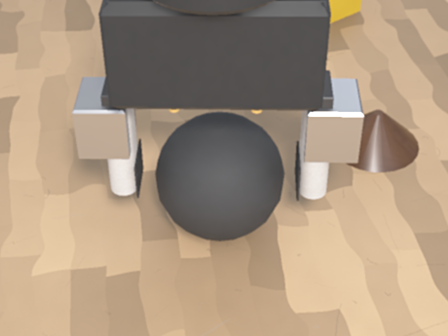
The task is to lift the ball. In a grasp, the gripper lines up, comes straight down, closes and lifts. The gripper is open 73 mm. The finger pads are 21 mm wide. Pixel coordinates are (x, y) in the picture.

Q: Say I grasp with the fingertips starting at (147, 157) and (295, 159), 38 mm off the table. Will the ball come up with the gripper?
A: Yes
